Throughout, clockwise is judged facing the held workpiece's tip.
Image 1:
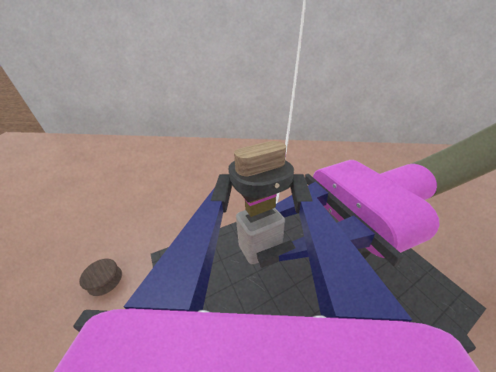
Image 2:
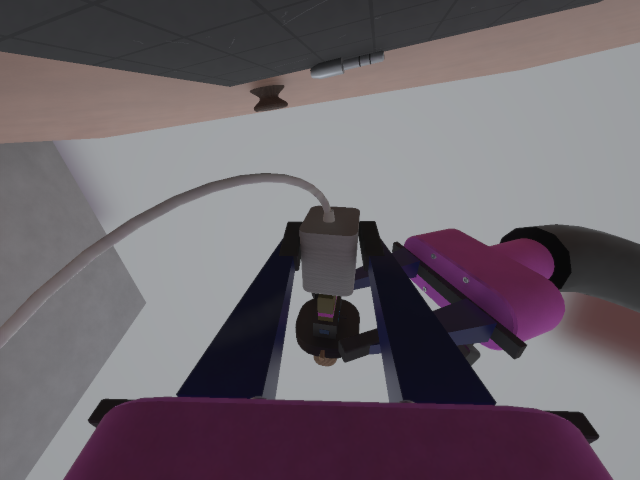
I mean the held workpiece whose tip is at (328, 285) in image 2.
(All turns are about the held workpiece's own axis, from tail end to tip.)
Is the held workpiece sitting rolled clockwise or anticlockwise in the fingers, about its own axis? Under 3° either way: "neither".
clockwise

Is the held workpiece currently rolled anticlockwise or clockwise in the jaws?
clockwise
